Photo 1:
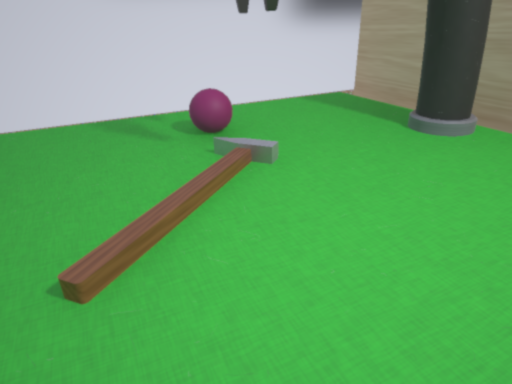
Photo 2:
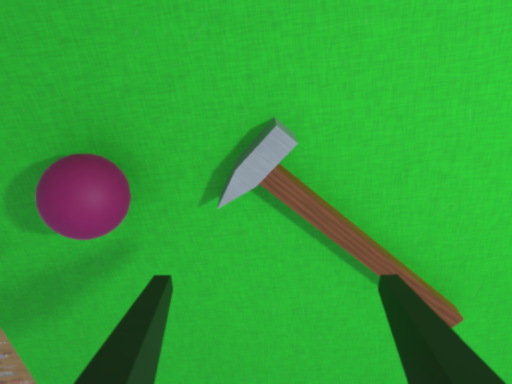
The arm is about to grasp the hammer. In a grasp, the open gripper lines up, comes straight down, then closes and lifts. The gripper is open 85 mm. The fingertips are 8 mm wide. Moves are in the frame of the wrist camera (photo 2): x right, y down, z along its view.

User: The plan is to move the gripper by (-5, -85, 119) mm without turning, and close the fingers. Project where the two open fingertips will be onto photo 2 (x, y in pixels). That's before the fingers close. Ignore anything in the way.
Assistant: (201, 125) and (317, 125)

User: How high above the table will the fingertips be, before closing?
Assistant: 12 mm

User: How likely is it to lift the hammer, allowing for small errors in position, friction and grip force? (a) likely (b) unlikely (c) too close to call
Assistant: b

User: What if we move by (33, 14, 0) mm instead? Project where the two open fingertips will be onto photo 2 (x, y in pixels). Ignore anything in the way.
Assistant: (252, 314) and (458, 314)

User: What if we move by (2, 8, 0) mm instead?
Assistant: (177, 302) and (384, 301)

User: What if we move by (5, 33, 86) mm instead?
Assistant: (210, 300) and (342, 299)

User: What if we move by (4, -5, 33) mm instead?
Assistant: (194, 255) and (364, 255)

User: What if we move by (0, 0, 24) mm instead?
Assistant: (183, 269) and (362, 268)

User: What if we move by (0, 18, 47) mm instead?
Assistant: (191, 293) and (350, 293)

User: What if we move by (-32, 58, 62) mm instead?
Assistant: (141, 355) and (288, 354)
